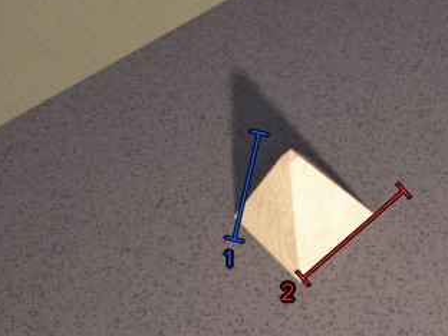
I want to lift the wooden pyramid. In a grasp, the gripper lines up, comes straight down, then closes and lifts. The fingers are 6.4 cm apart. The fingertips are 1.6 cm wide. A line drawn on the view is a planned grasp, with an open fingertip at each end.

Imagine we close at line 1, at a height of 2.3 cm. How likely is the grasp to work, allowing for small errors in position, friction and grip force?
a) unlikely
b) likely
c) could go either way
a
